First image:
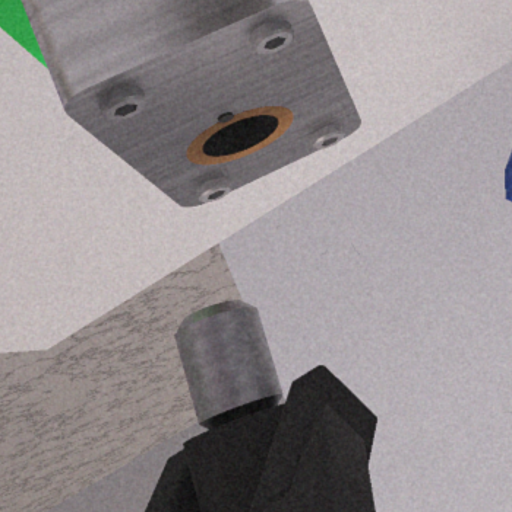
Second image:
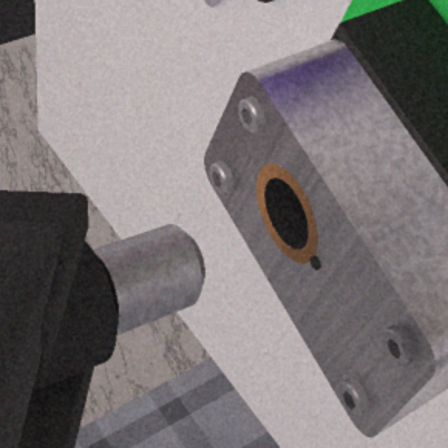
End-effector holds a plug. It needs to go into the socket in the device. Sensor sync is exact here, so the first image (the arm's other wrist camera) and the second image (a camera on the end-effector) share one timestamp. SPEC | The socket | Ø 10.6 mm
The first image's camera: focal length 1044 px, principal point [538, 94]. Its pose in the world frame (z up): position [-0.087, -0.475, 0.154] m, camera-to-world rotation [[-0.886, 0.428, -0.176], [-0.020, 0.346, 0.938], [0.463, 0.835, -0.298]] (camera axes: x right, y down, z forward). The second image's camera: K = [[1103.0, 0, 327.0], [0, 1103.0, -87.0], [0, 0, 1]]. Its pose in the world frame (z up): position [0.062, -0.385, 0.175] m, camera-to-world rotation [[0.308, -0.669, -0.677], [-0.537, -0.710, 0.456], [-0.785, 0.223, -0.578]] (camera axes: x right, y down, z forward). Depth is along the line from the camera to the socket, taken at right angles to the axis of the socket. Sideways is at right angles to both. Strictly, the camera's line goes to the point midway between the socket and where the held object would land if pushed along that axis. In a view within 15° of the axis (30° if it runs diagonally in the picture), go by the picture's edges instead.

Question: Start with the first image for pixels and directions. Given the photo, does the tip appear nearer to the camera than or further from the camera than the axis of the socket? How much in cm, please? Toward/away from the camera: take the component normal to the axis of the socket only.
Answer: 0.2 cm nearer
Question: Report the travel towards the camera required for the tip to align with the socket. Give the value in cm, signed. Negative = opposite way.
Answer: -0.2
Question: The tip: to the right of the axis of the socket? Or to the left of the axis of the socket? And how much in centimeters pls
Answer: 1.2 cm left
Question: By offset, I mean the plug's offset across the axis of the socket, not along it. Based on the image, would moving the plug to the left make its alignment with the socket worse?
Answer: Yes
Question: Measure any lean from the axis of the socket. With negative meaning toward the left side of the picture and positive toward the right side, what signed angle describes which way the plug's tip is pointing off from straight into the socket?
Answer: +6°
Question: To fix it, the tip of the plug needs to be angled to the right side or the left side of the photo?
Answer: It needs to be angled to the left side.
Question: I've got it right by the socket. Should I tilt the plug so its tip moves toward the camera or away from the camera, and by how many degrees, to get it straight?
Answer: Tip away from the camera, 4°
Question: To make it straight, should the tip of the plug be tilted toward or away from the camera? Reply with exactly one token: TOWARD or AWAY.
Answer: AWAY
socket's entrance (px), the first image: [240, 135]
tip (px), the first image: [213, 310]
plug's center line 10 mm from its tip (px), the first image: [235, 389]
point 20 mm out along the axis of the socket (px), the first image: [299, 267]
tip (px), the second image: [189, 261]
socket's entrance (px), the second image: [286, 213]
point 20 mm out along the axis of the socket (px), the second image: [163, 271]
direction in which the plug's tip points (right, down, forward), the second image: [0.77, -0.11, 0.63]
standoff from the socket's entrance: 2.1 cm
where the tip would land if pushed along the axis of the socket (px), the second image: [324, 197]
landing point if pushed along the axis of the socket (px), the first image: [152, 164]
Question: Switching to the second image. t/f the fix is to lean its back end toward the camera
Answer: false
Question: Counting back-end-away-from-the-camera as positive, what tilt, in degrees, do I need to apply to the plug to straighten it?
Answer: 5 degrees
